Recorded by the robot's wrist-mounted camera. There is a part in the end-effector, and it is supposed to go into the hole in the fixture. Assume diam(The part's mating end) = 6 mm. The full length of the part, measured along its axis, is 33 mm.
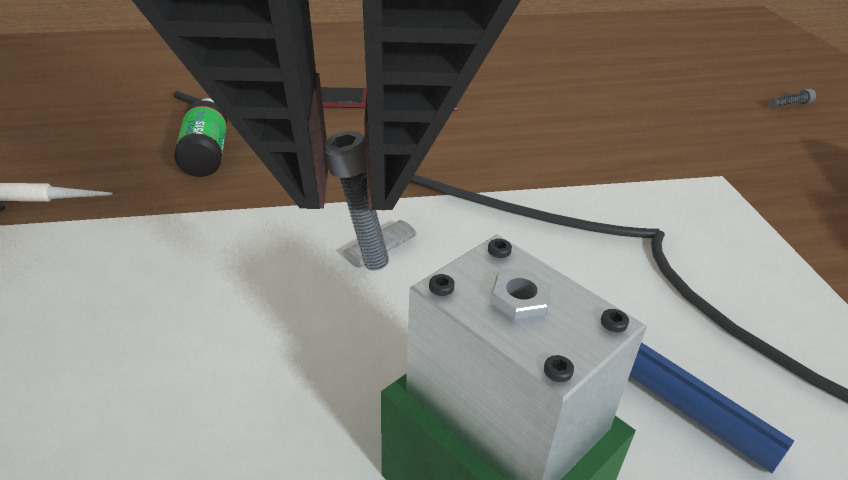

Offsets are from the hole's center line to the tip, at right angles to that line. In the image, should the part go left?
No
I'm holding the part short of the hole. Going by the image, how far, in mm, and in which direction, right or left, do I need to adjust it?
35 mm, right
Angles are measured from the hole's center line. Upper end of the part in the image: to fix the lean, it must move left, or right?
right
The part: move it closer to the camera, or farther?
Closer
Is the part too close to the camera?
No.
